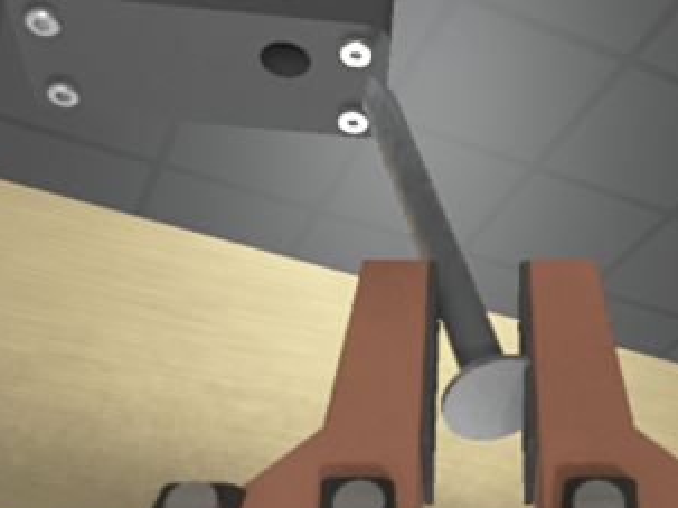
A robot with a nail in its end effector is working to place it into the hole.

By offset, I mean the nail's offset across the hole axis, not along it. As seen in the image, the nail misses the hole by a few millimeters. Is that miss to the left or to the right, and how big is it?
To the right, 14 mm

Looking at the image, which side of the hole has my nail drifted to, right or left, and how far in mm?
Right, 14 mm

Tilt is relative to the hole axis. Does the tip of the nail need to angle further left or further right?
Further right

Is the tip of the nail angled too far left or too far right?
Too far left

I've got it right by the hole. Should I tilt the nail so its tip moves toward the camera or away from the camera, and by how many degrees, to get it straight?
Tip toward the camera, 20°

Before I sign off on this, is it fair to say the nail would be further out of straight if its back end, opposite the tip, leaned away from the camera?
No

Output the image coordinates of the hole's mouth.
(285, 60)

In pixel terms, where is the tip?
(370, 77)

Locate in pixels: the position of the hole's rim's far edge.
(283, 77)

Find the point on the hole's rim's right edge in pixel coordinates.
(310, 63)

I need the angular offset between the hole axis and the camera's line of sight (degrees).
46 degrees

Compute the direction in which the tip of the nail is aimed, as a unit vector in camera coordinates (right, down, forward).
[-0.26, -0.57, 0.78]

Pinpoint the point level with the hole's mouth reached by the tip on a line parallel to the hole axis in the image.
(371, 62)
